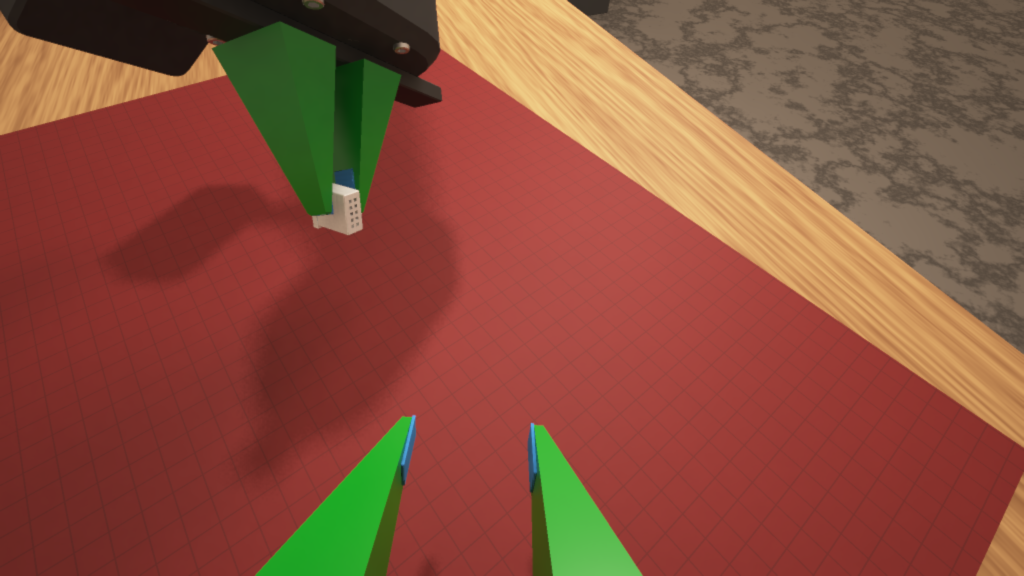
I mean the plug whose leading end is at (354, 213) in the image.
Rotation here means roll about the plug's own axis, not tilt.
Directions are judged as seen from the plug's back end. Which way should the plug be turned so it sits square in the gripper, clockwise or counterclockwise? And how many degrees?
Counterclockwise, 16.9 degrees
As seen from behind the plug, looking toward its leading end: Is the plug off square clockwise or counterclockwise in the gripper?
Clockwise
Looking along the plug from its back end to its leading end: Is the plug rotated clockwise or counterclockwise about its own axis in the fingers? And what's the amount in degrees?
Clockwise, 16.9 degrees
